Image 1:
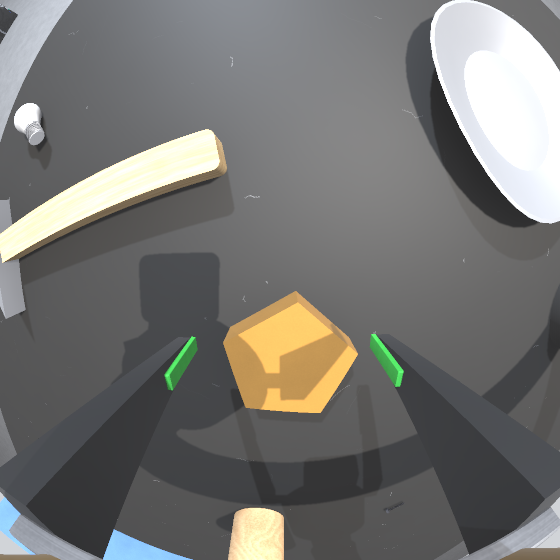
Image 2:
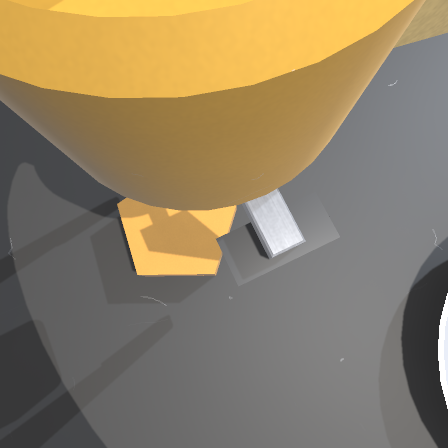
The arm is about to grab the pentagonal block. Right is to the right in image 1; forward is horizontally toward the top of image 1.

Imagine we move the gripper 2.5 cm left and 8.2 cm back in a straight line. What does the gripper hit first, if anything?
Nothing
